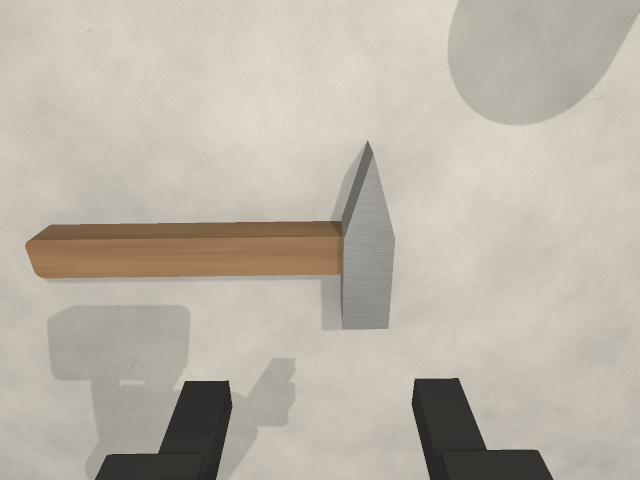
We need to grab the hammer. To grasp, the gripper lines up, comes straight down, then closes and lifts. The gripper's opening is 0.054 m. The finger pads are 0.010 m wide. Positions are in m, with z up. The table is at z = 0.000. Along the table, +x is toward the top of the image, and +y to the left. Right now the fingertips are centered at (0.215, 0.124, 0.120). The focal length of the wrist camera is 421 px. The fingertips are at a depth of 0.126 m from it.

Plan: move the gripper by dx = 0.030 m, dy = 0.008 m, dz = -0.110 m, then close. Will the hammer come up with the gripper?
No
